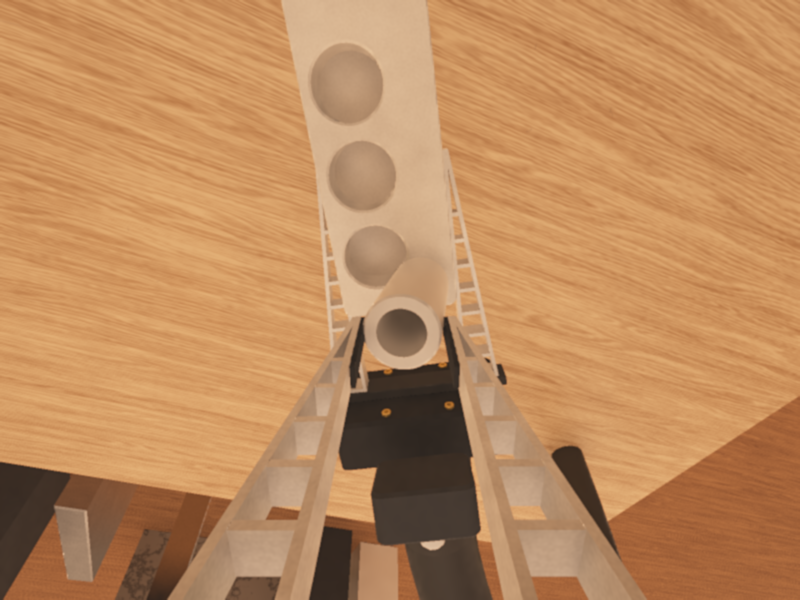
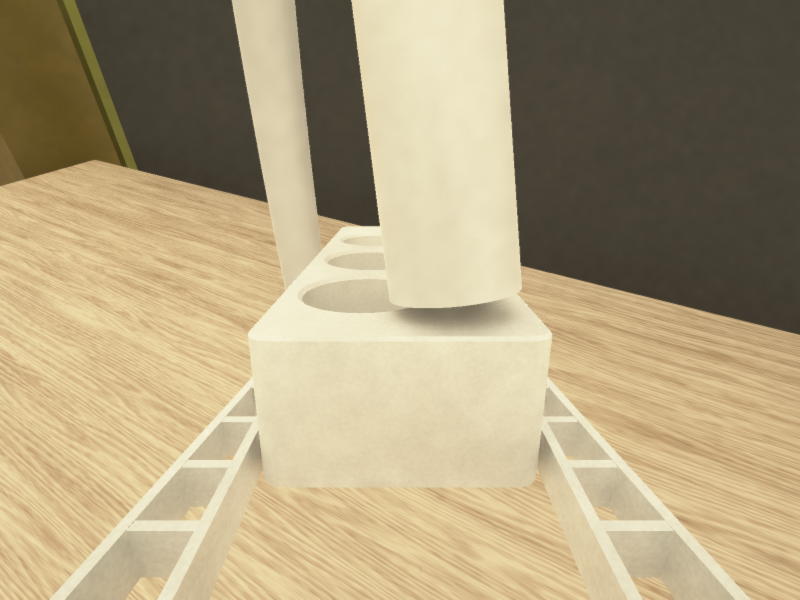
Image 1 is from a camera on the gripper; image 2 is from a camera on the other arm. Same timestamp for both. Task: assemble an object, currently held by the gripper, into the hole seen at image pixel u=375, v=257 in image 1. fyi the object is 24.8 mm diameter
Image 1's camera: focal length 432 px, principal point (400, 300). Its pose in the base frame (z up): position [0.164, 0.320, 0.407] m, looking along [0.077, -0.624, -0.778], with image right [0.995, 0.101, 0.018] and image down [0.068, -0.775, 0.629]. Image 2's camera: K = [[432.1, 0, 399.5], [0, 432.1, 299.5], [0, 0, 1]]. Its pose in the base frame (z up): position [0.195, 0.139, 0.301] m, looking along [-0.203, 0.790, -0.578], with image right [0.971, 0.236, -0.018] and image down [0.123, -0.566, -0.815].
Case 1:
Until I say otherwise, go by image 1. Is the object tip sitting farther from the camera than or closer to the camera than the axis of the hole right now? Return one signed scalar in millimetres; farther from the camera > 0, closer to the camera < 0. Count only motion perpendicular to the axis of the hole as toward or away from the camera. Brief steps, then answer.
Image 1: tip at (420, 285), hole at (375, 257)
Image 2: tip at (454, 292), hole at (365, 291)
Let g be the gap along the axis, d the offset away from image 1's camera, and s the offset to the right in image 1
s ≈ 20.2 mm
In image 1 it looks 7.4 mm out along the axis: 0.28 g + 0.94 d - 0.18 s = 7.4
In image 2 it looks -0.6 mm out along the axis: 0.96 g - 0.27 d - 0.07 s = -0.6
Solving: g = 3.8 mm, d = 10.6 mm
So: 10.6
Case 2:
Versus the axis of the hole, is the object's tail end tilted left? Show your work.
Tip at (420, 285)
50 mm back along its center line: (406, 321)
If it were straight, that would be at (425, 334)
The difference has a component of 20.4 px left
At about 3.0 px/mm, that's 20.4 / 3.0 = 6.8 mm
Its tail end leans asin(6.8 / 50) = 8° that way, so its tip points right
So: Yes
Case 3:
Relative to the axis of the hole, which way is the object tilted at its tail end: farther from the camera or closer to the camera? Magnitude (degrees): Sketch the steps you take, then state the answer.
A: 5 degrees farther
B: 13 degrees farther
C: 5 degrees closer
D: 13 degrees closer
Tip at (420, 285)
50 mm back along its center line: (406, 321)
If it were straight, that would be at (425, 334)
The difference has a component of 11.2 px closer to the camera
At about 2.73 px/mm, that's 11.2 / 2.73 = 4.1 mm
Its tail end leans asin(4.1 / 50) = 5° that way, so its tip points farther from the camera
So: C
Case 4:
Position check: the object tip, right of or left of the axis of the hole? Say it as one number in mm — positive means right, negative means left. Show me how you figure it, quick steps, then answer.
Tip at (420, 285), hole at (375, 257)
Gap along the axis ≈ 3.9 mm
Pushed straight in, it lands at (420, 282)
Its miss has a component of 45.2 px right
Scale that way ≈ 2.24 px/mm
Offset = 45.2 / 2.24 = 20.2 mm
So: 20.2
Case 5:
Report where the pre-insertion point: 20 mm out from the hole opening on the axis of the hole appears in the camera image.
(372, 271)
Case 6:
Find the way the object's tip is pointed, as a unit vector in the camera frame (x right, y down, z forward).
[0.14, -0.28, 0.95]
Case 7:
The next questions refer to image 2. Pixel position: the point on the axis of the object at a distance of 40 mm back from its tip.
(432, 64)
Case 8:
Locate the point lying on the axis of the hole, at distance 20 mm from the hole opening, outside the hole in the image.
(363, 199)
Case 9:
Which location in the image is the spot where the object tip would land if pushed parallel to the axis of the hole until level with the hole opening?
(453, 311)
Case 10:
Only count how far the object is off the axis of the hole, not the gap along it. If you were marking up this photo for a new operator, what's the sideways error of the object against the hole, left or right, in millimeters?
Right, 18.2 mm
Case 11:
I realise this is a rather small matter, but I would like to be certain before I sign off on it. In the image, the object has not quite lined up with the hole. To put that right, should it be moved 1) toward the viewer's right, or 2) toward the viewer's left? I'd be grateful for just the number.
2
